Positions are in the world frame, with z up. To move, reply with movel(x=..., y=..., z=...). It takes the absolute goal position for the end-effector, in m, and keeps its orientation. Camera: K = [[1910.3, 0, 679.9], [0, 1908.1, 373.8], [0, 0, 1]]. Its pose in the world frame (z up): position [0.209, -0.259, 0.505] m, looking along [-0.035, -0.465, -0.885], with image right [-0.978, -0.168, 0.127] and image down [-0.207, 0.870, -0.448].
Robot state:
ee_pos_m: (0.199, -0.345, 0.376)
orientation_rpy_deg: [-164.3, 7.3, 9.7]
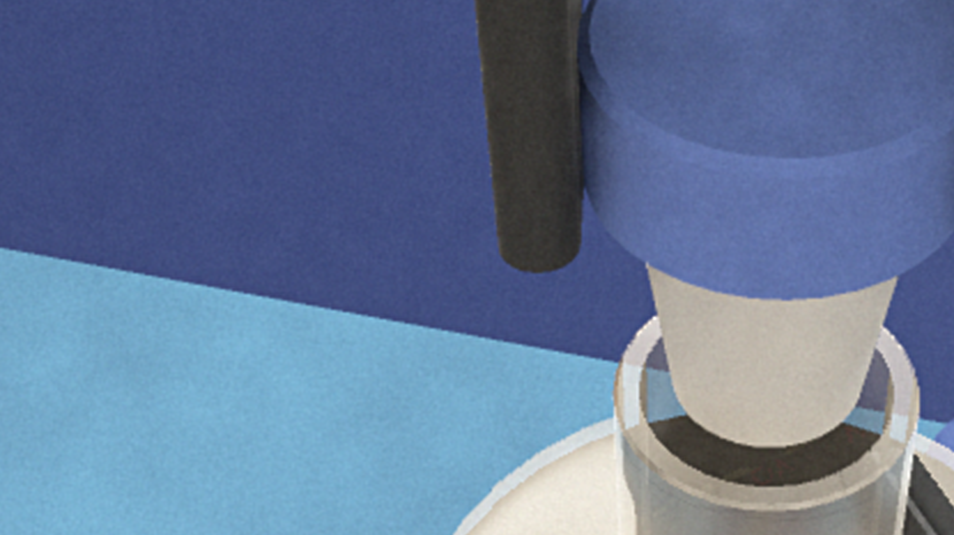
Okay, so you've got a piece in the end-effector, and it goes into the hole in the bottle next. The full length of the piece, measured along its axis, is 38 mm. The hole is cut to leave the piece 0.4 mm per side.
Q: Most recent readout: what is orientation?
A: [-164.3, 7.3, 9.7]
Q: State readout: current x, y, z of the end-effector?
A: (0.199, -0.345, 0.376)
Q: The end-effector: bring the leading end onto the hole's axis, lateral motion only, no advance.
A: movel(x=0.199, y=-0.345, z=0.376)
